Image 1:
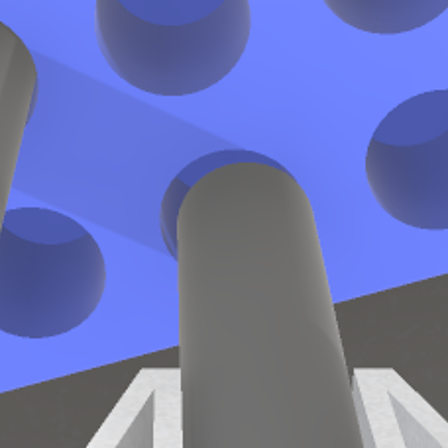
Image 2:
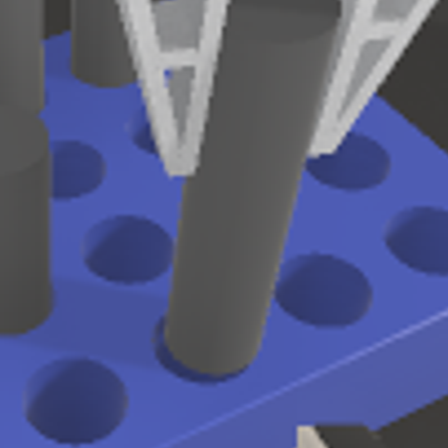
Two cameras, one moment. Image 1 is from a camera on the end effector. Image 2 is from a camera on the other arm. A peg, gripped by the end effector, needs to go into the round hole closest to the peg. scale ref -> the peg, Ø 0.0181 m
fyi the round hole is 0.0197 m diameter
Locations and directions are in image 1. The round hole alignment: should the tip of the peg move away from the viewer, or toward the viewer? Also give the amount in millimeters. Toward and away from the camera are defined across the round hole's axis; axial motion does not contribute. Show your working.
Image 1: leading end at (245,226), round hole at (233,218)
Image 2: leading end at (212,336), round hole at (203,342)
Let g be the gap along the axis, d the offset away from image 1's camera, and s the offset to the right in image 1
s ≈ 1.5 mm
In image 1 it looks 1.2 mm out along the axis: 0.39 g + 0.92 d - 0.01 s = 1.2
In image 2 it looks 1.4 mm out along the axis: 0.62 g - 0.67 d + 0.41 s = 1.4
Solving: g = 1.8 mm, d = 0.5 mm
So: 0.5 mm toward
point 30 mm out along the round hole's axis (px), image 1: (243,319)
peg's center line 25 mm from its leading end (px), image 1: (255,309)
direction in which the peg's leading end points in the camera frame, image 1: [0.00, -0.45, 0.89]
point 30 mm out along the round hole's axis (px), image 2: (221,236)
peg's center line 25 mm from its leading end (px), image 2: (228,248)
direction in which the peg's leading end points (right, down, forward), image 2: [0.04, 0.64, 0.77]
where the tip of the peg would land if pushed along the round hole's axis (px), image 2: (211,342)
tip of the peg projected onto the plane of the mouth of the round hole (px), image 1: (244,220)
